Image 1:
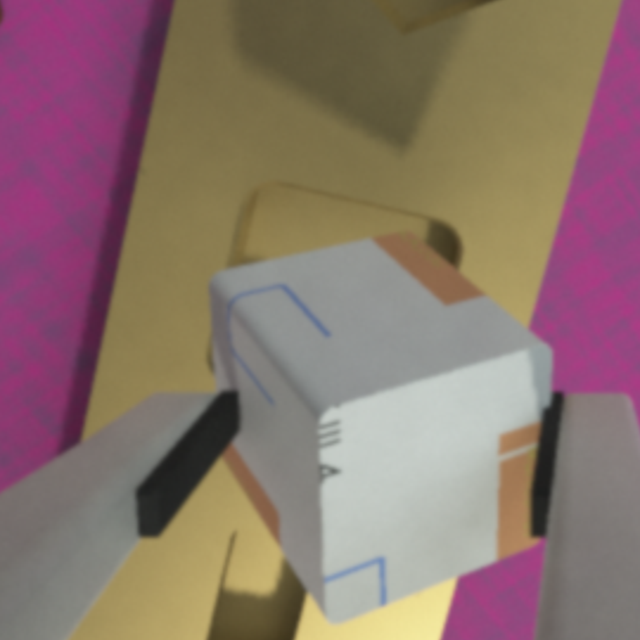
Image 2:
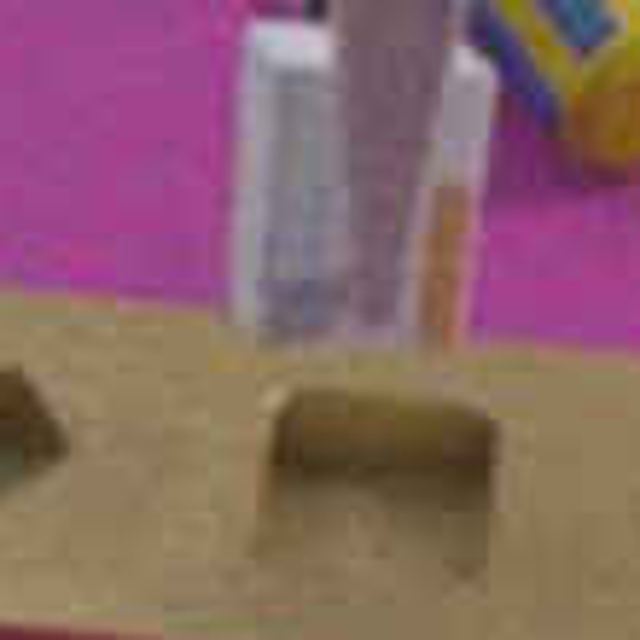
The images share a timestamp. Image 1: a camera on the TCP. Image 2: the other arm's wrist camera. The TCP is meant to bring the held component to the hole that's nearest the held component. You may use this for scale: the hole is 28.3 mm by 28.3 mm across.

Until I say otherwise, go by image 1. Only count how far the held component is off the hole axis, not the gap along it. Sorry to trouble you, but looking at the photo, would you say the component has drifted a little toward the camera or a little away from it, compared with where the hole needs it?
toward
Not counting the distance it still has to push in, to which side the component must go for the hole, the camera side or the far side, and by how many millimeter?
To the far side, 5.7 mm.
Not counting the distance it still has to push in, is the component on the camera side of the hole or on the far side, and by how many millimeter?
On the camera side, 5.7 mm.
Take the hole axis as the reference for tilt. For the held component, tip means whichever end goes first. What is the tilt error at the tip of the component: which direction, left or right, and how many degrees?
Left, 29°
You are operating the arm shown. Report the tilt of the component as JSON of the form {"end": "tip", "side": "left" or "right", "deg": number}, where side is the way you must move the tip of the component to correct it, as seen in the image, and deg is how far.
{"end": "tip", "side": "right", "deg": 29}
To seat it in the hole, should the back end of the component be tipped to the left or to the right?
left
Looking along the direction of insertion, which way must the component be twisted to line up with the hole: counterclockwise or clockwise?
clockwise
